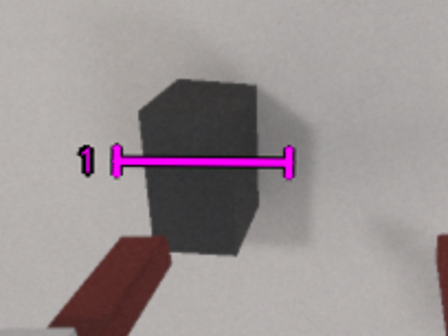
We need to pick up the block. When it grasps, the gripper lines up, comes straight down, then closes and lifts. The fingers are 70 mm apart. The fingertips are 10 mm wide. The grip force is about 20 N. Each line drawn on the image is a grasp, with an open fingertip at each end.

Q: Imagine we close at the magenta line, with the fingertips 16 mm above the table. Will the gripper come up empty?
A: No.
